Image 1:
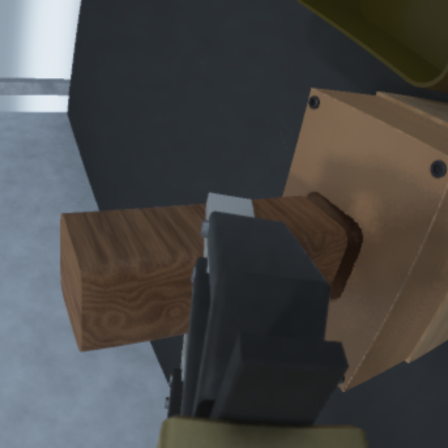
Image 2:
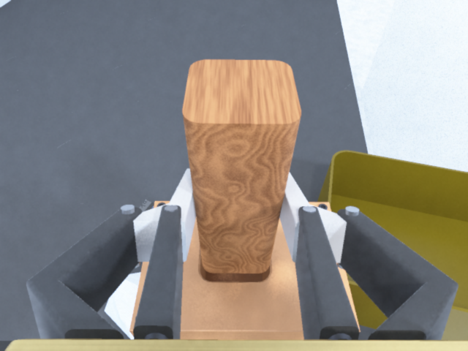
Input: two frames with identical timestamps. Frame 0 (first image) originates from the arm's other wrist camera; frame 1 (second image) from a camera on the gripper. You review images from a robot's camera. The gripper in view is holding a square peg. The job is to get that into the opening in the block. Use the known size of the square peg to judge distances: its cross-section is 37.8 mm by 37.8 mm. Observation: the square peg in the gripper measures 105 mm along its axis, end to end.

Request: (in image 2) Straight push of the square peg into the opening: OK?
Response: Yes. It's lined up and straight, so slide it straight in.
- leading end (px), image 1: (310, 247)
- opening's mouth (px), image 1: (321, 245)
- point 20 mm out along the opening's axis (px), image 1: (287, 252)
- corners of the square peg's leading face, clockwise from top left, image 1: (296, 190), (351, 234), (322, 305), (276, 257)
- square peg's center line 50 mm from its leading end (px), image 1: (211, 264)
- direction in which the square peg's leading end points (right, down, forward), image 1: [0.89, -0.03, 0.46]
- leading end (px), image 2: (235, 242)
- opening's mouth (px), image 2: (235, 248)
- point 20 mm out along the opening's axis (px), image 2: (235, 230)
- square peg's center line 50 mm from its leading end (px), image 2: (237, 188)
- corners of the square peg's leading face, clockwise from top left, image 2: (205, 215), (266, 215), (270, 273), (201, 273)
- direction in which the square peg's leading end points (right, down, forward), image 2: [-0.01, 0.66, 0.75]
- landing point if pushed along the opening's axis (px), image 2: (235, 248)
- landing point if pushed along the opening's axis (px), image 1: (321, 245)
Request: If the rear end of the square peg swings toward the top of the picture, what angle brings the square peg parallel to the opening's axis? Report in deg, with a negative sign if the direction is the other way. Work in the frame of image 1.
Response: 0
